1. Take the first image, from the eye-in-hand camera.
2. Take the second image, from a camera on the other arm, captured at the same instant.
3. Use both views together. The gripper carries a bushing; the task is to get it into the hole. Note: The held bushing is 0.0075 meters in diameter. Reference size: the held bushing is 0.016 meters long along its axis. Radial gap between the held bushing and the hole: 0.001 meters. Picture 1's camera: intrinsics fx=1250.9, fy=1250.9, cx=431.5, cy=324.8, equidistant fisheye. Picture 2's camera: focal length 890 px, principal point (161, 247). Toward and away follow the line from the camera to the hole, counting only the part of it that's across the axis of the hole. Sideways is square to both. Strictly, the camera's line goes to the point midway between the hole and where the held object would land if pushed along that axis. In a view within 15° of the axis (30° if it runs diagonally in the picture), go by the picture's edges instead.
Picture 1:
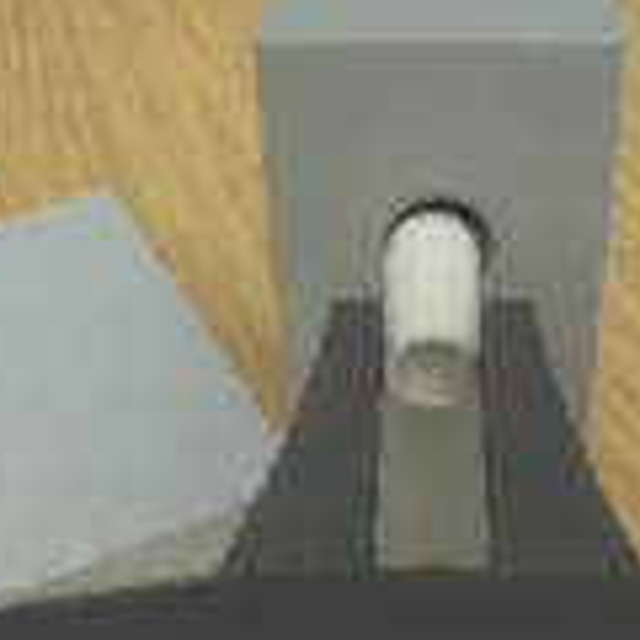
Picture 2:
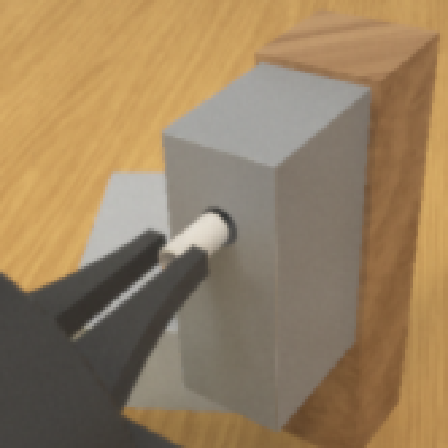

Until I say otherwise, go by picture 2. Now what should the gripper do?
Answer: It's lined up and straight, so guide it straight in.
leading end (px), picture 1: (432, 252)
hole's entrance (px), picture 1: (439, 245)
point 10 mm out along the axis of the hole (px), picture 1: (439, 316)
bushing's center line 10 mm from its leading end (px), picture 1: (432, 324)
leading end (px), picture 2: (214, 228)
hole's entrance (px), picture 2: (219, 226)
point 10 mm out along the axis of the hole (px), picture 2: (192, 249)
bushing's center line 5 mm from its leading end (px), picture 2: (201, 239)
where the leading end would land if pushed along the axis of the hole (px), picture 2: (217, 225)
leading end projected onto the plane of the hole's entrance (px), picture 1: (432, 245)
